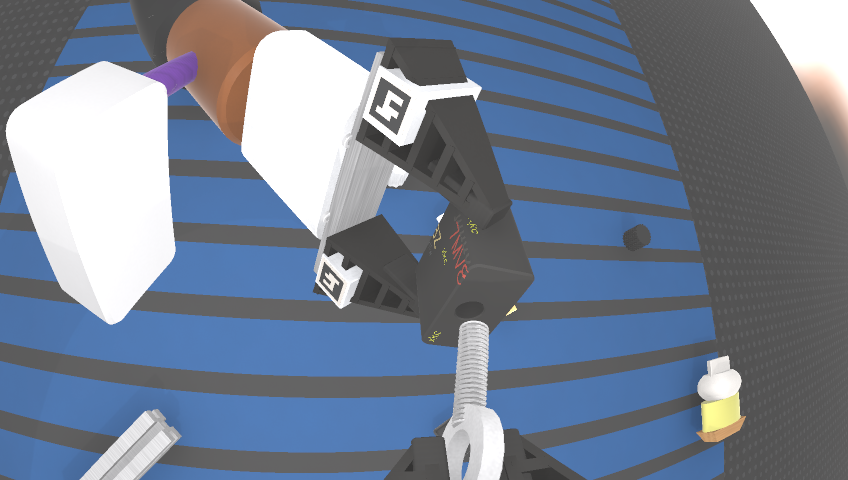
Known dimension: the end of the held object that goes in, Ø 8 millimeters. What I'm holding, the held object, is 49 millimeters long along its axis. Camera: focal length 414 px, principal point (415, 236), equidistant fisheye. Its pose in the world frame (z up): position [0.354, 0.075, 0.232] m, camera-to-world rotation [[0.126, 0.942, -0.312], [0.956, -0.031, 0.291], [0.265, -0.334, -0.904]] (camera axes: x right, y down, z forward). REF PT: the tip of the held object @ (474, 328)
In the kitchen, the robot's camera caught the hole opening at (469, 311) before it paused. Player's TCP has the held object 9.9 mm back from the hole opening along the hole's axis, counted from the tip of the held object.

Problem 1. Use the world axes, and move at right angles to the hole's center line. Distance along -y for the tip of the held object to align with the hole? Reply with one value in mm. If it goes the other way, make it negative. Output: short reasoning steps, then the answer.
Move right ≈ -0.4 mm, along [-0.03, 0.91, 0.41]
Move to the far side ≈ 6.1 mm, along [0.47, 0.37, -0.80]
y: -0.4 × 0.91 + 6.1 × 0.37 = 1.9 mm
Answer: -1.9
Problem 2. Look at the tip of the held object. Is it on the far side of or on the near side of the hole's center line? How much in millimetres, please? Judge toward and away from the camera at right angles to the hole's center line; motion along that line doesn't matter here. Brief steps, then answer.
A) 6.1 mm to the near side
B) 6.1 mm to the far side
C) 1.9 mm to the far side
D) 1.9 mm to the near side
Leading end at (474, 328), hole at (469, 311)
Gap along the axis ≈ 9.9 mm
Pushed straight in, it lands at (468, 298)
Its miss has a component of 12.4 px to the near side
Scale that way ≈ 2.04 px/mm
Offset = 12.4 / 2.04 = 6.1 mm
Answer: A
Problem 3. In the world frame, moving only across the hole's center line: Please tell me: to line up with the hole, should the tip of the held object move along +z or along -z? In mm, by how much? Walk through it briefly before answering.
Move right ≈ -0.4 mm, along [-0.03, 0.91, 0.41]
Move to the far side ≈ 6.1 mm, along [0.47, 0.37, -0.80]
z: -0.4 × 0.41 + 6.1 × -0.8 = -5.0 mm
Answer: -z, 5.0 mm
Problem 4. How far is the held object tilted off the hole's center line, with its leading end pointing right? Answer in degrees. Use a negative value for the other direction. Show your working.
Leading end at (474, 328)
30 mm back along its center line: (467, 436)
If it were straight, that would be at (492, 435)
The difference has a component of 24.9 px left
At about 4.45 px/mm, that's 24.9 / 4.45 = 5.6 mm
Its back end leans asin(5.6 / 30) = 11° that way, so its leading end points right
Answer: 11
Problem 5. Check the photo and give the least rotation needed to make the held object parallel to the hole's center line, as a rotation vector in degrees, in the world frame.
[-5, -2, 9]
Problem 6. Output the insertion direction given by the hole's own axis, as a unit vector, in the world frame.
[-0.88, 0.17, -0.44]
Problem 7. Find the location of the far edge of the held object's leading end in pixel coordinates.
(475, 336)
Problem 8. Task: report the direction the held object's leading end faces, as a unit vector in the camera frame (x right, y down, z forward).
[0.12, -0.69, 0.71]
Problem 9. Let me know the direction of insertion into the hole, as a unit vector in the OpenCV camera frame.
[-0.07, -0.69, 0.72]
